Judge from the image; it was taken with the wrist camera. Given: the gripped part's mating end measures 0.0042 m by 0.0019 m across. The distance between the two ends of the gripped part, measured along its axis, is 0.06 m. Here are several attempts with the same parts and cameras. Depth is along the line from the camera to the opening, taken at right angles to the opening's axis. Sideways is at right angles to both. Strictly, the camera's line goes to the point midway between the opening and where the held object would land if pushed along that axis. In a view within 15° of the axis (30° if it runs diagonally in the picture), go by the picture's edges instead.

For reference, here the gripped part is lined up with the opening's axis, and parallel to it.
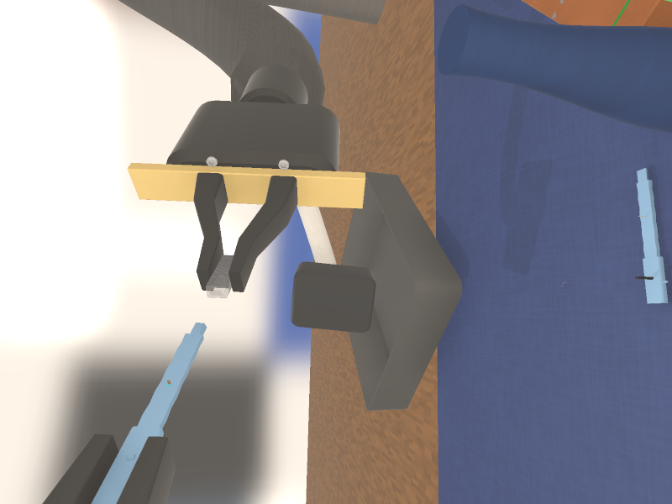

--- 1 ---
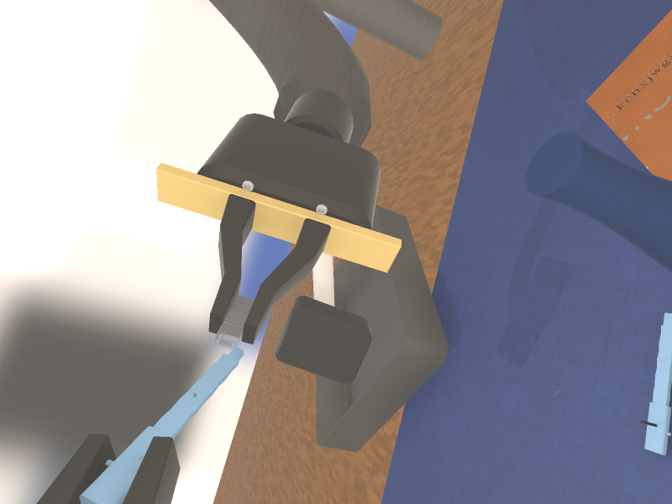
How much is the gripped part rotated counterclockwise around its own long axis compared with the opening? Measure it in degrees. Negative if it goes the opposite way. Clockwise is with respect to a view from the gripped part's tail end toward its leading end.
0

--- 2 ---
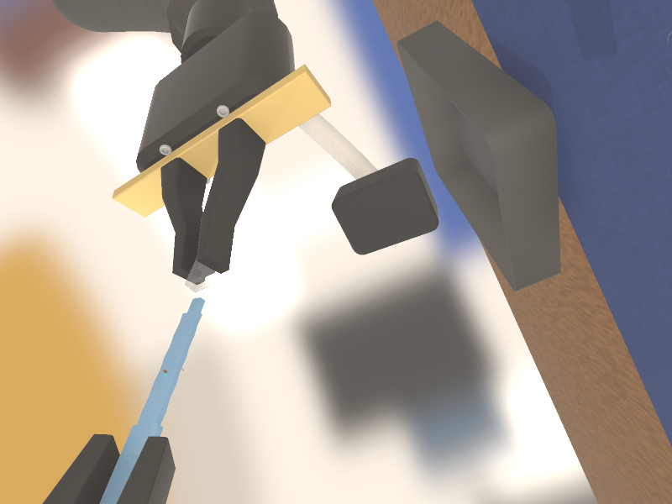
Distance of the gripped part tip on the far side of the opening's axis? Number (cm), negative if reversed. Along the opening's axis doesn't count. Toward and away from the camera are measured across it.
-0.82

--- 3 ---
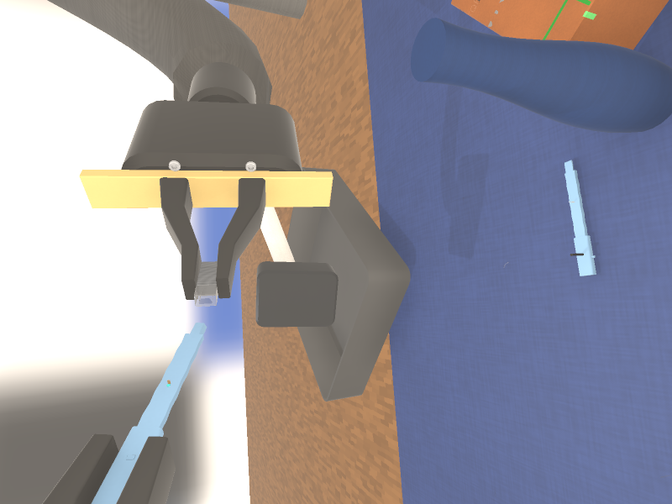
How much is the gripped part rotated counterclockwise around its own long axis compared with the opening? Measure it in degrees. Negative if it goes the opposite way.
2
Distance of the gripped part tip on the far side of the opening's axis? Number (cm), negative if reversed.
-0.14

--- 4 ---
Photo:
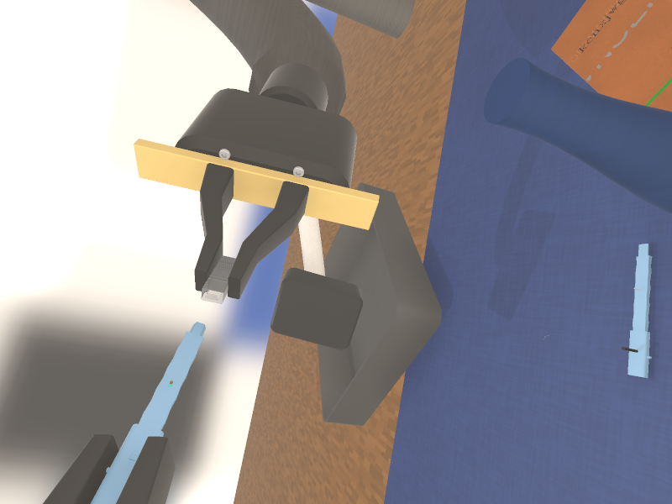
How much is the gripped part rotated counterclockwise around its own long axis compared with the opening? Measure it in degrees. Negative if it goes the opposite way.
-11
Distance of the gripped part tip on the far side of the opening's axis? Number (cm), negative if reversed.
0.32

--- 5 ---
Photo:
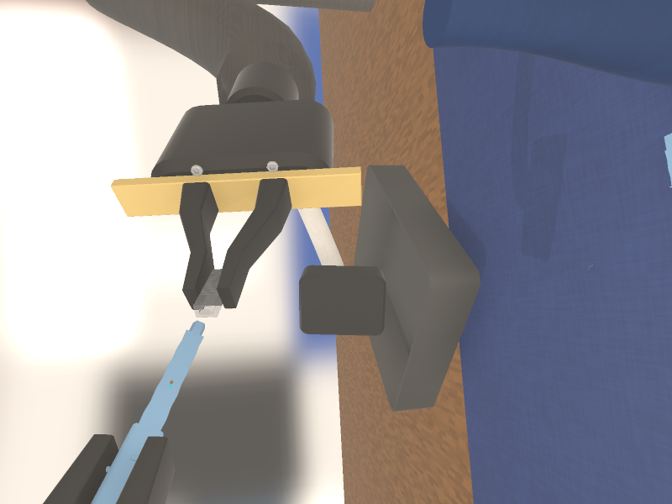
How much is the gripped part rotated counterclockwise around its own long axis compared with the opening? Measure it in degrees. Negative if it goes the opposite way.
-33

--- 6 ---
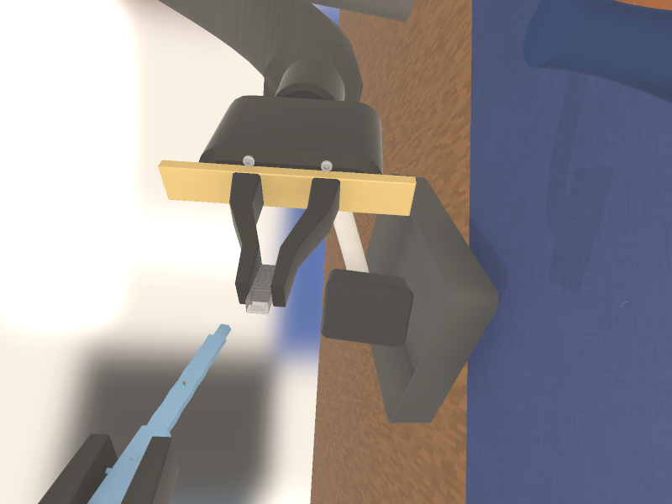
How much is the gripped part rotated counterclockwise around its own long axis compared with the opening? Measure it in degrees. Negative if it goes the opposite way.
1
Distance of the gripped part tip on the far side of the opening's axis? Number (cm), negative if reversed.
0.80

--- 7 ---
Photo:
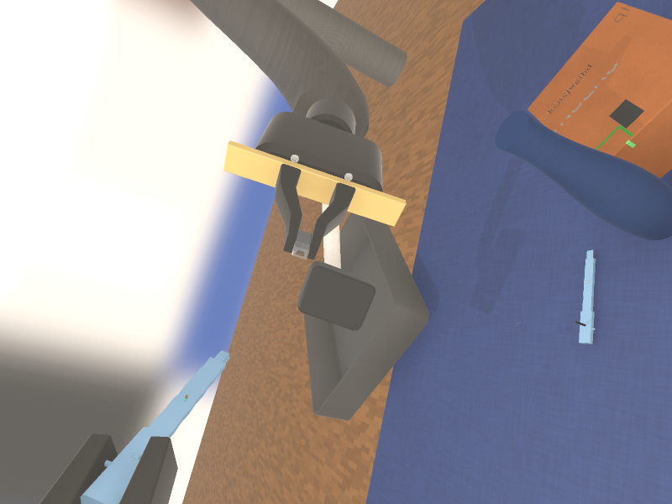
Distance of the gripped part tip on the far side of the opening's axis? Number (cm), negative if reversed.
1.36
